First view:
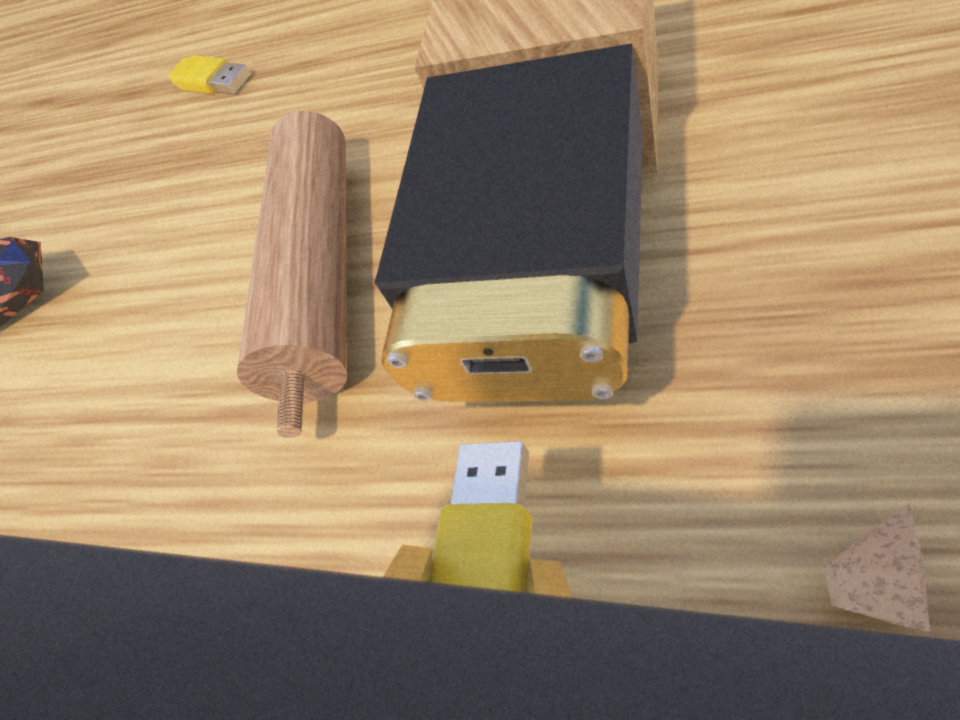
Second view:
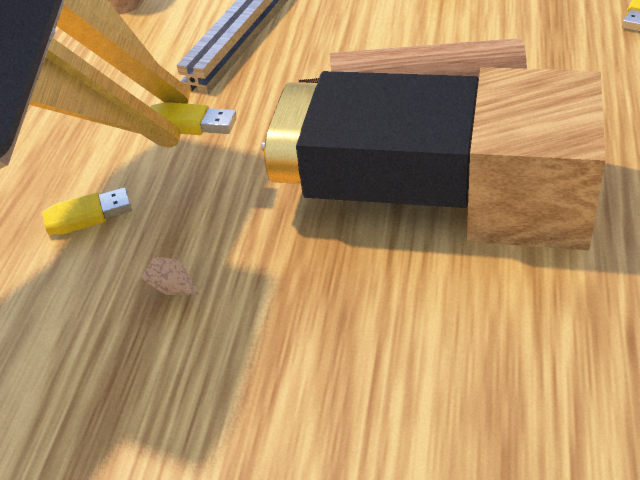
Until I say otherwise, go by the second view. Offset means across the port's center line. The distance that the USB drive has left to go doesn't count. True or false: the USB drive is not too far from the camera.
True

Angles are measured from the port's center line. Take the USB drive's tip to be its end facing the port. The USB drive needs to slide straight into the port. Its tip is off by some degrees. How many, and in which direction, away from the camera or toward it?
2.6 degrees, away from the camera.

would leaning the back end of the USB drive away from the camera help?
yes
